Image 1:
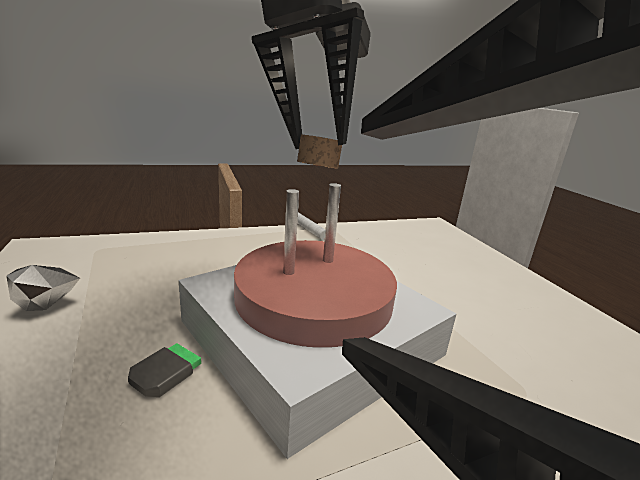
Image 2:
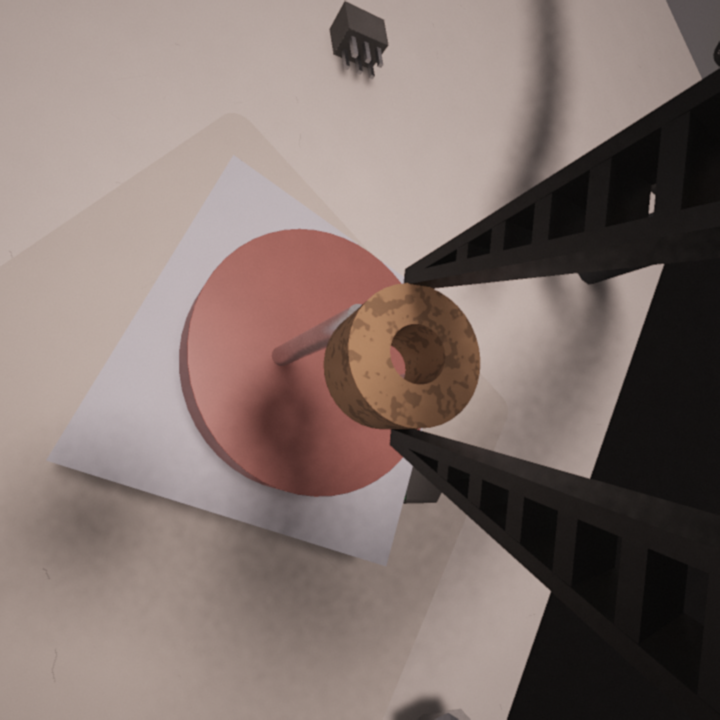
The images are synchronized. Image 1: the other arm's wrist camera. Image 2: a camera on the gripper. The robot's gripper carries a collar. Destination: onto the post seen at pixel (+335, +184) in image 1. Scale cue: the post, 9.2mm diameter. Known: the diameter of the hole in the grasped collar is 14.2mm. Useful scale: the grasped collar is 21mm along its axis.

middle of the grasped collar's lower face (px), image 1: (317, 165)
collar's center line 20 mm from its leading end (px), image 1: (321, 140)
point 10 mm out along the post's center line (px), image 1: (336, 172)
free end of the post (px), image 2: (360, 318)
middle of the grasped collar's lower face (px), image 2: (382, 367)
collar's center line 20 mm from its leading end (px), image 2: (415, 354)
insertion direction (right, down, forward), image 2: [-0.53, 0.17, 0.83]
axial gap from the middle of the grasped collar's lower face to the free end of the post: 1.28 cm
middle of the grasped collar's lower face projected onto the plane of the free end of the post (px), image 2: (358, 374)
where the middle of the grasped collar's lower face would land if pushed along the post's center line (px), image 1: (316, 180)

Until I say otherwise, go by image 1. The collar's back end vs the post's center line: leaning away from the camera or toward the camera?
away

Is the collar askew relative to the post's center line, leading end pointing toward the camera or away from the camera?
toward

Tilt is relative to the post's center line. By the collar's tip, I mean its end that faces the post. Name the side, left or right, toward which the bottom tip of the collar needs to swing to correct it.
right

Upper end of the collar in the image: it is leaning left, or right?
right

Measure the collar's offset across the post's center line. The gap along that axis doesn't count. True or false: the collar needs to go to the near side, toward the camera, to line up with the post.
True
